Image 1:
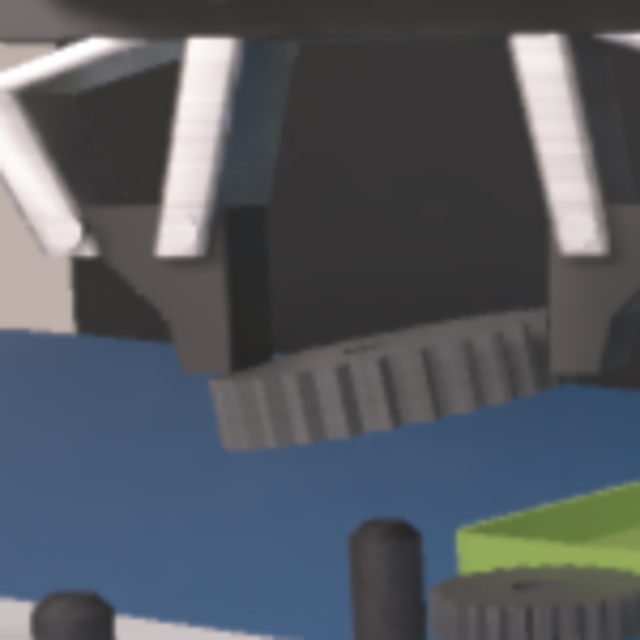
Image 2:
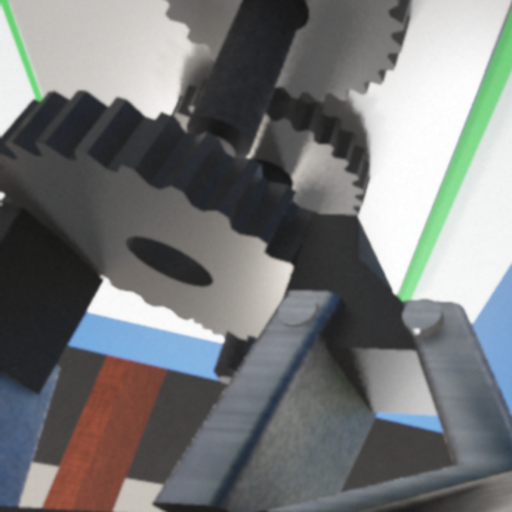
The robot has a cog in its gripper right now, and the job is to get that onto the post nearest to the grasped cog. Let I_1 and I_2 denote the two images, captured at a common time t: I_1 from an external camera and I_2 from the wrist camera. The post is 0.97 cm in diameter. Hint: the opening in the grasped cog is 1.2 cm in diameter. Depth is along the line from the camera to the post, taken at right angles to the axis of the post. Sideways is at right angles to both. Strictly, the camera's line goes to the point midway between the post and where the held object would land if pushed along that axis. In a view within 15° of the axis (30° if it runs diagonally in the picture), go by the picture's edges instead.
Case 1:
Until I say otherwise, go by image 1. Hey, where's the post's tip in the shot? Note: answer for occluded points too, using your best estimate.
[384, 522]
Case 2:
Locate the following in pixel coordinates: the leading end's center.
[402, 410]
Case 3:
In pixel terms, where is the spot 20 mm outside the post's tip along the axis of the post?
[376, 370]
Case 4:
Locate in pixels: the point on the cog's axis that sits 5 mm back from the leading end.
[394, 373]
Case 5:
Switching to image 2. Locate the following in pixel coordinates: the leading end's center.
[200, 215]
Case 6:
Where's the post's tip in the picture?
[215, 147]
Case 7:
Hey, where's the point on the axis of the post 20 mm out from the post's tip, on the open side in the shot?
[174, 248]
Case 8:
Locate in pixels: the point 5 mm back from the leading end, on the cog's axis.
[183, 241]
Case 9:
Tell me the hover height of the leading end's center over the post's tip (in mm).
14.6
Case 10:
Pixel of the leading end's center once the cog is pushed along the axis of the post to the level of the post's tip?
[229, 143]
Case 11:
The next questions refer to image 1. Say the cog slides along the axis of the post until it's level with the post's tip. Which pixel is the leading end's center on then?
[407, 520]
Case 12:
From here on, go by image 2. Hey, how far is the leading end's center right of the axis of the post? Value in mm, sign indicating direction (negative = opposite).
1.5
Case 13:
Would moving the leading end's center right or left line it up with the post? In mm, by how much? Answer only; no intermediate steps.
1.5 mm left
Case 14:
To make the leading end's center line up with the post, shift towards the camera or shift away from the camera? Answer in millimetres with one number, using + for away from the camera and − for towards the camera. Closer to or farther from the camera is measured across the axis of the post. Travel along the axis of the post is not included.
2.6
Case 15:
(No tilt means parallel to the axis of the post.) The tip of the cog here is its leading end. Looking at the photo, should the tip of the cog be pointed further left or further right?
It should be pointed further left.
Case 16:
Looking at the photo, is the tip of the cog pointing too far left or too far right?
It's pointing too far right.
